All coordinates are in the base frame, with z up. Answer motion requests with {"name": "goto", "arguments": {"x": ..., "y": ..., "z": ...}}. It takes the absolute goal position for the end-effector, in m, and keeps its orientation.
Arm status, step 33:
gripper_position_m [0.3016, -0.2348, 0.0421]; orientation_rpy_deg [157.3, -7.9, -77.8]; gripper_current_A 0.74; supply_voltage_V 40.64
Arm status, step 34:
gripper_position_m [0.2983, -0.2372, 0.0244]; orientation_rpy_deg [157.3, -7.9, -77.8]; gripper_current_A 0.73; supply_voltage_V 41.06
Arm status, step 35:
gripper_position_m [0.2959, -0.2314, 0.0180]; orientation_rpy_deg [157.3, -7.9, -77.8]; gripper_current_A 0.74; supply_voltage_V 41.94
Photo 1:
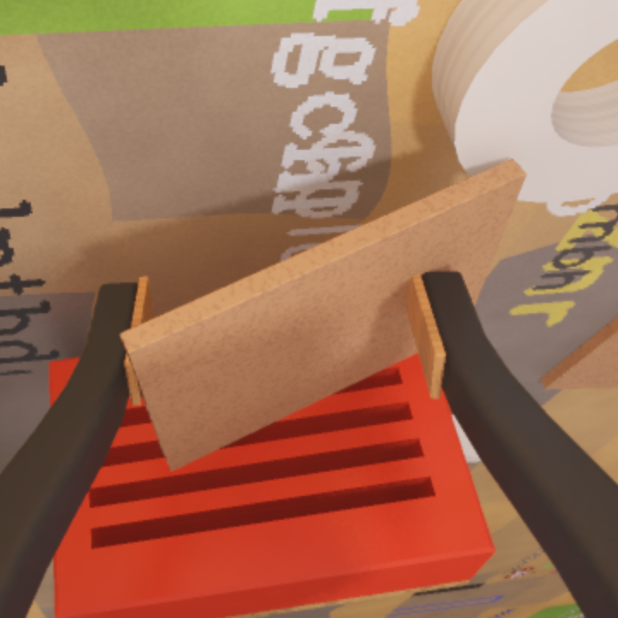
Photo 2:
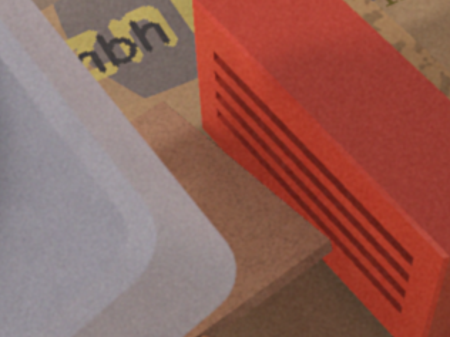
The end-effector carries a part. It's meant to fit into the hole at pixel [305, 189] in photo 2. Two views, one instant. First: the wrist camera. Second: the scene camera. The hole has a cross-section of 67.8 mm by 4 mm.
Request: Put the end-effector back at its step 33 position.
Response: {"name": "goto", "arguments": {"x": 0.3016, "y": -0.2348, "z": 0.0421}}
